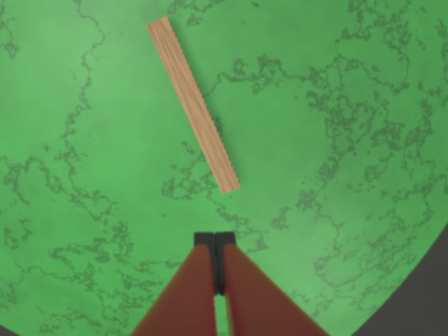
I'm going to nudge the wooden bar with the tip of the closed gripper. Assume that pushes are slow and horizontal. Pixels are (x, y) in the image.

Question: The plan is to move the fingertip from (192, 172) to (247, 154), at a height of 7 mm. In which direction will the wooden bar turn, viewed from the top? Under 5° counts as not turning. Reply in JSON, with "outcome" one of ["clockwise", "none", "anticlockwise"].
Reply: {"outcome": "anticlockwise"}
